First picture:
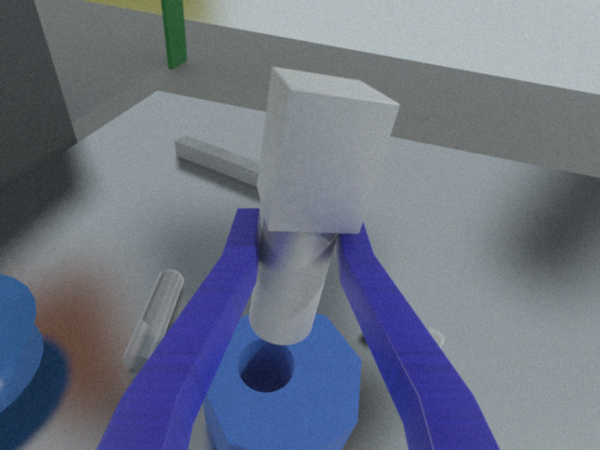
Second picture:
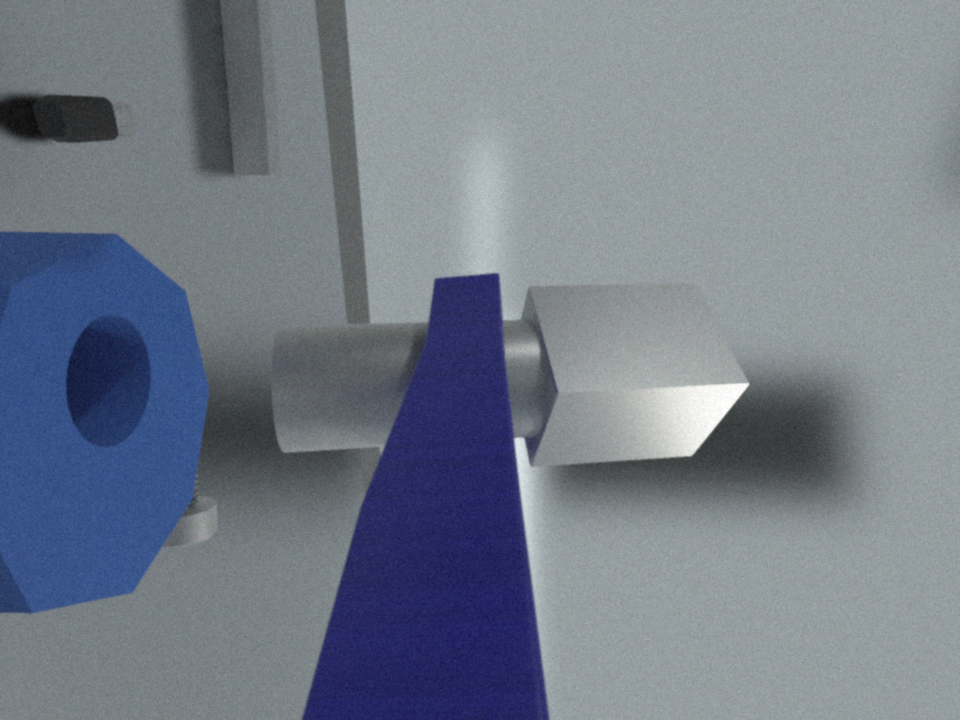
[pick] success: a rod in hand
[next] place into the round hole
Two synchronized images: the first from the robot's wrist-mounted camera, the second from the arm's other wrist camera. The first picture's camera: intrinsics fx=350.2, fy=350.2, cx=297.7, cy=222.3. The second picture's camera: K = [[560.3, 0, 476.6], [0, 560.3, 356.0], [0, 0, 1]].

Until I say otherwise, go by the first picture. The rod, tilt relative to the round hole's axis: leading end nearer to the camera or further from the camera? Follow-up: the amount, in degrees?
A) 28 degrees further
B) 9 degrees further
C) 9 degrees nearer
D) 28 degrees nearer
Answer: C
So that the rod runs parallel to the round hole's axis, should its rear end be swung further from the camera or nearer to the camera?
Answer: nearer
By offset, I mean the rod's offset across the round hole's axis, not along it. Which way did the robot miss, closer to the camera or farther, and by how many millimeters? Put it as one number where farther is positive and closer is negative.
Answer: +3.1 mm
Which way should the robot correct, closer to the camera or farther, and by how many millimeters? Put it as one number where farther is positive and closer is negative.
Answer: -3.1 mm
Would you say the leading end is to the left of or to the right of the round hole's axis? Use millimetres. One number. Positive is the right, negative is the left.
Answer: 4.2
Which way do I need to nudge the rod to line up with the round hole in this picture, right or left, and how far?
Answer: Left, 4.2 mm
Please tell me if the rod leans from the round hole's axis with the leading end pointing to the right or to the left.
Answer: left
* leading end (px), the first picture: [280, 318]
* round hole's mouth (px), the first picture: [266, 363]
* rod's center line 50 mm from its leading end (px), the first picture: [298, 235]
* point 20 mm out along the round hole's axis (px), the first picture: [268, 344]
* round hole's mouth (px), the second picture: [113, 380]
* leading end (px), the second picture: [284, 388]
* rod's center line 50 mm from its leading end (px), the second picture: [481, 380]
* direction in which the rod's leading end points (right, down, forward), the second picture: [-0.99, 0.04, -0.16]
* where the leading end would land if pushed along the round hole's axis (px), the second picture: [125, 386]
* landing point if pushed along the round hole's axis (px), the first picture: [274, 359]
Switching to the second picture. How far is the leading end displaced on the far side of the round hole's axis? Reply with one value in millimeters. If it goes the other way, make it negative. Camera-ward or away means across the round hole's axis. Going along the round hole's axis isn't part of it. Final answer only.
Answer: 5.1
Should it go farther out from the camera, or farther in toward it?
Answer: Farther in toward the camera, 5.1 mm.
